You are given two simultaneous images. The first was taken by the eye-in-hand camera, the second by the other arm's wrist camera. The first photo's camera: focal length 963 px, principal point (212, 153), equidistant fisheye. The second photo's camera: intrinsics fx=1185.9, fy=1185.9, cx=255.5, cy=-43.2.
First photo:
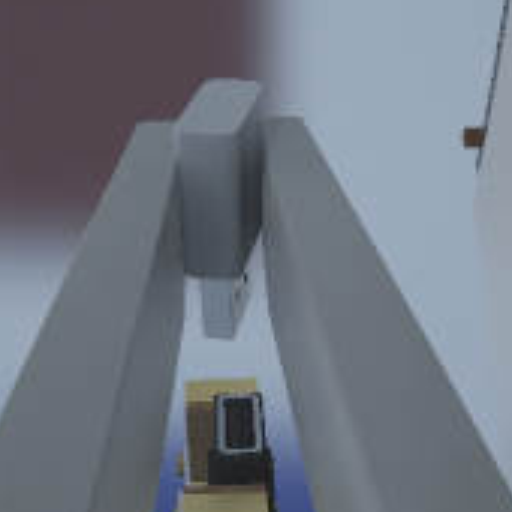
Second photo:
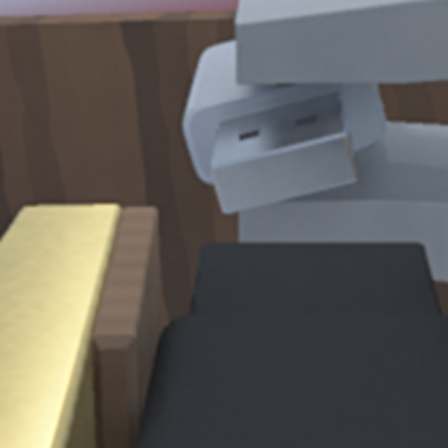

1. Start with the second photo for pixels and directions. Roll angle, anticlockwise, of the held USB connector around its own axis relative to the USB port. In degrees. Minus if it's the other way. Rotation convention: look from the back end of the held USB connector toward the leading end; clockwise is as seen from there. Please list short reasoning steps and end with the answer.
Across its leading end, its midline runs from (216, 191) to (352, 157)
Matched to the USB port, that would run from (213, 175) to (354, 174)
So it's rolled about 15° clockwise
=> -15

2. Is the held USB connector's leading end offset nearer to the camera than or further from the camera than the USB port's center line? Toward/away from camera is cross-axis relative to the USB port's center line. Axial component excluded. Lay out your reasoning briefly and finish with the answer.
The second photo: leading end at (283, 174), USB port at (312, 293)
The first photo: leading end at (227, 316), USB port at (239, 422)
Let g be the gap along the axis, d the offset away from the second photo's camera, and s the offset to the right in the second photo
s ≈ -2.1 mm
In the second photo it looks 9.8 mm out along the axis: 0.45 g - 0.89 d - 0.02 s = 9.8
In the first photo it looks 15.7 mm out along the axis: 0.75 g + 0.01 d - 0.66 s = 15.7
Solving: g = 19.1 mm, d = -1.3 mm
=> Nearer

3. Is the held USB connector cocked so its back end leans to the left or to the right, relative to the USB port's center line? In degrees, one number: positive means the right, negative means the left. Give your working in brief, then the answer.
Leading end at (283, 174)
20 mm back along its center line: (284, 101)
If it were straight, that would be at (284, 102)
The difference has a component of 0.0 px to the left
At about 9.85 px/mm, that's 0.0 / 9.85 = 0.0 mm
Its back end leans asin(0.0 / 20) = 0° that way
=> 0

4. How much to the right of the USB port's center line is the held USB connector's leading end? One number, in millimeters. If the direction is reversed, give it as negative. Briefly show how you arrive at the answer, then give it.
Leading end at (283, 174), USB port at (312, 293)
Gap along the axis ≈ 19.1 mm
Pushed straight in, it lands at (282, 276)
Its miss has a component of 29.9 px to the left
Scale that way ≈ 14.44 px/mm
Offset = 29.9 / 14.44 = 2.1 mm
=> -2.1

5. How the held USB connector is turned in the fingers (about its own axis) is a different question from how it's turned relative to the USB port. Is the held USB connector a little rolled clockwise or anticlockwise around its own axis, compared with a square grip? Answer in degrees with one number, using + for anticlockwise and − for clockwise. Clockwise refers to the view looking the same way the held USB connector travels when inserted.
-15

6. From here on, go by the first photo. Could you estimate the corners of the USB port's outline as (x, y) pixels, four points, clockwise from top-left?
(223, 398), (253, 397), (256, 448), (224, 449)

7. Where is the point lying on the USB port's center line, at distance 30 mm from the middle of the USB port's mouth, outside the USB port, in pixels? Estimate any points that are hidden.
(235, 260)

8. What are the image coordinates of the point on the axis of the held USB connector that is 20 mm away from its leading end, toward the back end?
(223, 196)

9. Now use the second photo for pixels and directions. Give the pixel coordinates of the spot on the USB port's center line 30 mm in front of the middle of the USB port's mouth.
(306, 144)

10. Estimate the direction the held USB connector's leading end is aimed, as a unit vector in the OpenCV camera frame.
[-0.03, 0.19, -0.98]

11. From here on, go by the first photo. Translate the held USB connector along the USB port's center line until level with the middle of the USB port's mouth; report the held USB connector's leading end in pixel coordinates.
(230, 414)
